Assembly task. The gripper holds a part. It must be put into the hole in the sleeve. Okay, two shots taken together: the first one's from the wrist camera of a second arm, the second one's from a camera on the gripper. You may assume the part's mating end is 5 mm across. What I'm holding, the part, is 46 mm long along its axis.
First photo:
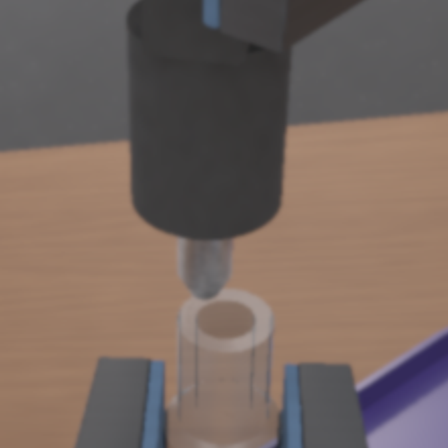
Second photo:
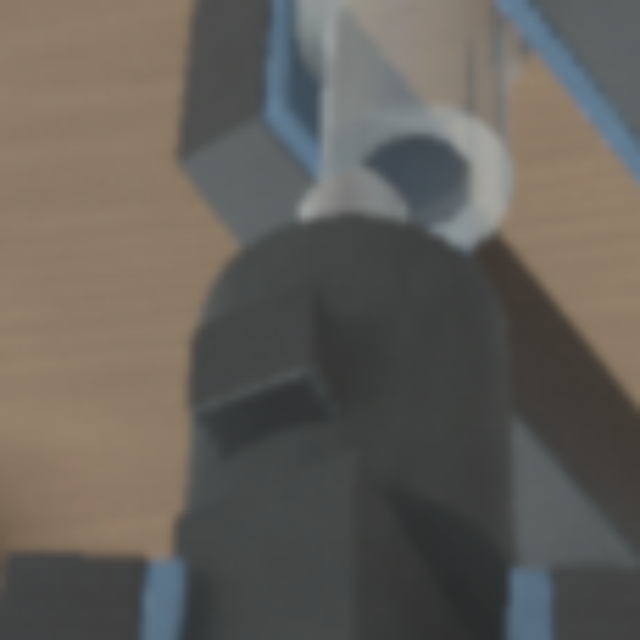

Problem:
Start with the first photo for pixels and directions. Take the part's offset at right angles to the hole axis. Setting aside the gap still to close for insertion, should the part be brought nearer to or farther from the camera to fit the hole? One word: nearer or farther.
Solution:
nearer
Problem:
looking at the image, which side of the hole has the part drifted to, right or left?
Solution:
left
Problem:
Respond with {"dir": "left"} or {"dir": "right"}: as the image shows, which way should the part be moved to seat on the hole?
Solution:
{"dir": "right"}
